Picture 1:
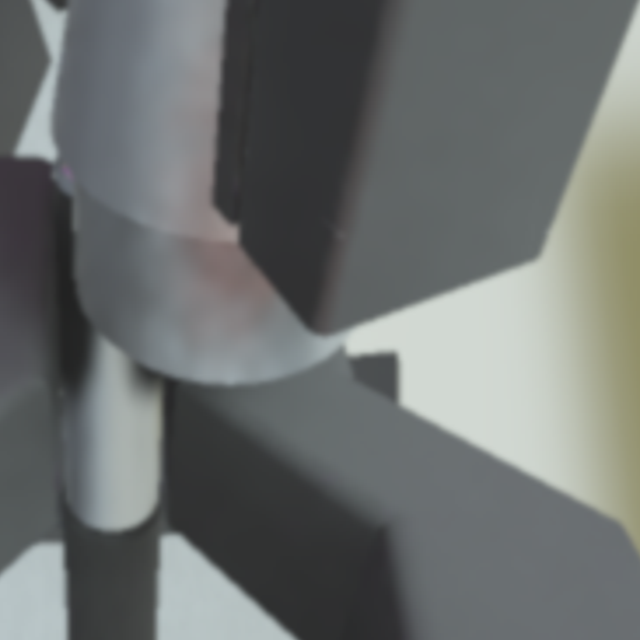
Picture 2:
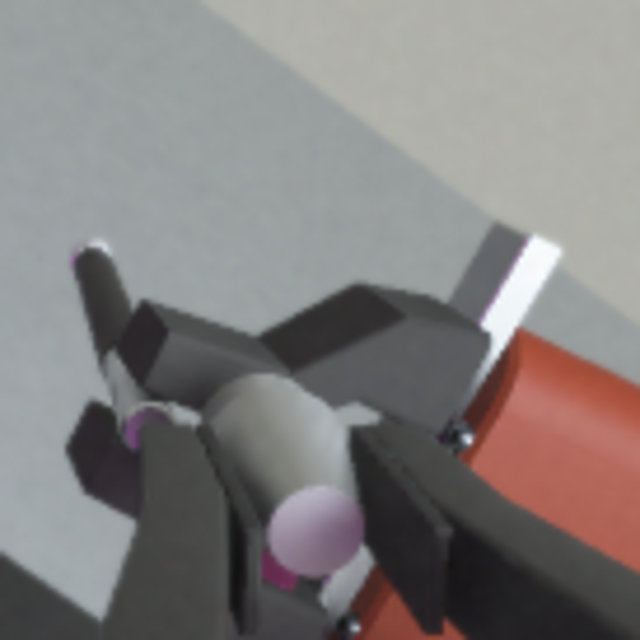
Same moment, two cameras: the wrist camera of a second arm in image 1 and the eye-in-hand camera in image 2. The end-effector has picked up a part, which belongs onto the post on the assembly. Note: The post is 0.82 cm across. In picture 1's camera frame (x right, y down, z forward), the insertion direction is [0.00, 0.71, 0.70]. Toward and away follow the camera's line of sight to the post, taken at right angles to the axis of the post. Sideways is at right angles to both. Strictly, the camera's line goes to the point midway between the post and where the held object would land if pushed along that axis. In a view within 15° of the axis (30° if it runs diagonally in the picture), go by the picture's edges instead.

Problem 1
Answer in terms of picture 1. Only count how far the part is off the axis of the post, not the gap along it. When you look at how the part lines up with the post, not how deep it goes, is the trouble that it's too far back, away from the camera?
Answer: No
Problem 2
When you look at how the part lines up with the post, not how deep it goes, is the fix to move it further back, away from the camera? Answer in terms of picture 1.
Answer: Yes
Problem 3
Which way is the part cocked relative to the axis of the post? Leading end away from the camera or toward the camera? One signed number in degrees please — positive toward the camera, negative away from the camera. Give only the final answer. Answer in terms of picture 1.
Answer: 0.0
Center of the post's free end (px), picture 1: [111, 159]
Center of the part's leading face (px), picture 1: [220, 278]
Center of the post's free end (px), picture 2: [149, 429]
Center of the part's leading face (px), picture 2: [258, 433]
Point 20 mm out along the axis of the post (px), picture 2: [164, 472]
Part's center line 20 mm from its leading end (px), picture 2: [284, 477]
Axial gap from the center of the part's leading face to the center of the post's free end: 0.19 cm
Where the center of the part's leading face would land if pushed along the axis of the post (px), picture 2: [256, 429]
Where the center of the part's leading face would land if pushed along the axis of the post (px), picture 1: [218, 300]
